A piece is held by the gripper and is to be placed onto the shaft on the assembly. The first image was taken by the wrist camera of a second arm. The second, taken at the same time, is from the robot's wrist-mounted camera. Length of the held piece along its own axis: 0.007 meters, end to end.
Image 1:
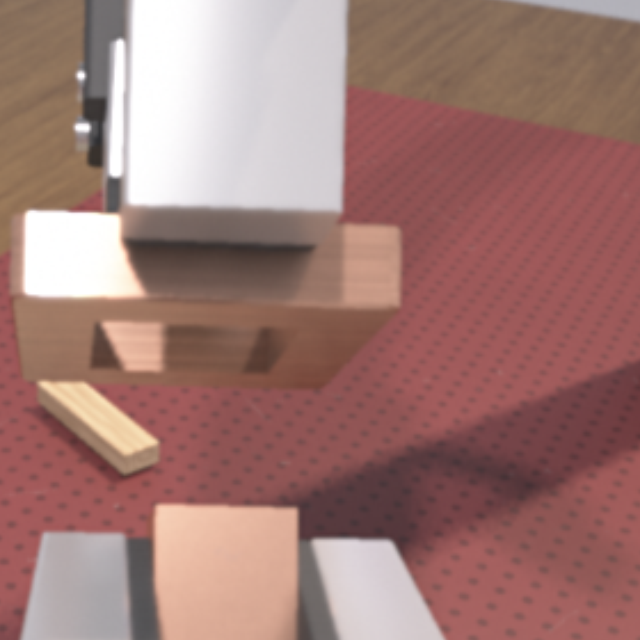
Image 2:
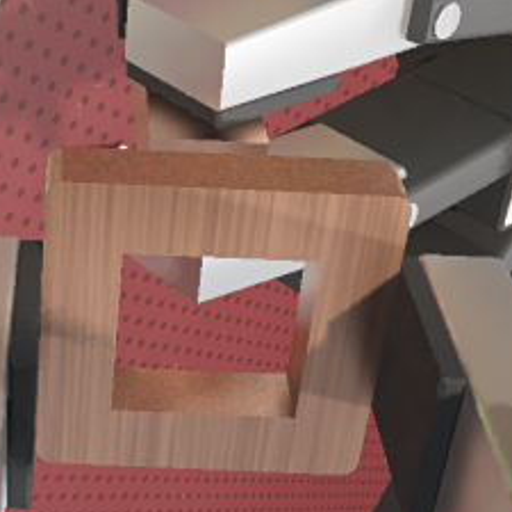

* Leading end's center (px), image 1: (187, 350)
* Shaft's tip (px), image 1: (218, 514)
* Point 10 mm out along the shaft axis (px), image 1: (219, 414)
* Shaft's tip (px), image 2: (203, 192)
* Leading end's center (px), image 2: (206, 297)
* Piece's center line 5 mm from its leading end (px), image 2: (210, 325)
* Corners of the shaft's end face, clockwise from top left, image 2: (149, 138), (268, 143), (254, 244), (141, 239)
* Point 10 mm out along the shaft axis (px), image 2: (210, 238)
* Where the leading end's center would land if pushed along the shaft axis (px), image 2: (196, 216)
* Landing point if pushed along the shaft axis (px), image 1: (185, 514)
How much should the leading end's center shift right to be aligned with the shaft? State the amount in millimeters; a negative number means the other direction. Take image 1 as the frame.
3.3
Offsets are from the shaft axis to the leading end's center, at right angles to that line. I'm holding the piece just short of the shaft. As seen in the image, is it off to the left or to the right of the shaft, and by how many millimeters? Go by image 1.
To the left, 3.3 mm
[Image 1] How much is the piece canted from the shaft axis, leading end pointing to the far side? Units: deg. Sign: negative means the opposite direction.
0
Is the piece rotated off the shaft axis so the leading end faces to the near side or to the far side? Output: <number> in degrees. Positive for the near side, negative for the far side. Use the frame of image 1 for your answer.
0
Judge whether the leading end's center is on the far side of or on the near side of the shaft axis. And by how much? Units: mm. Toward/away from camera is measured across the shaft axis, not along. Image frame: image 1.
Far side, 0.2 mm
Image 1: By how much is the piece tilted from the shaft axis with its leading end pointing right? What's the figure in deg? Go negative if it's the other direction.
0
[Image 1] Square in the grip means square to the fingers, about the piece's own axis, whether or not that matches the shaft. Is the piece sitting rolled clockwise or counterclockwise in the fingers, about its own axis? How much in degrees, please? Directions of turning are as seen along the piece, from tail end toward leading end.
0 degrees
